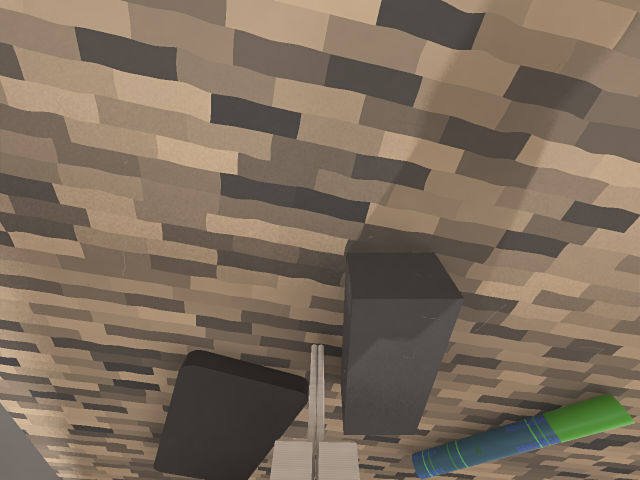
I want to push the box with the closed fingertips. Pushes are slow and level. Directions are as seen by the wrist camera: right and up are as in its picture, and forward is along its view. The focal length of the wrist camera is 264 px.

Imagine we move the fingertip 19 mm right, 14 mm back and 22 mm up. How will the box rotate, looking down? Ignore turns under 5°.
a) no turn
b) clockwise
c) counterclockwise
b

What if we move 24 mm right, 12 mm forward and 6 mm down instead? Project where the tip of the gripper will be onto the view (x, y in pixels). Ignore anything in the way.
[361, 354]
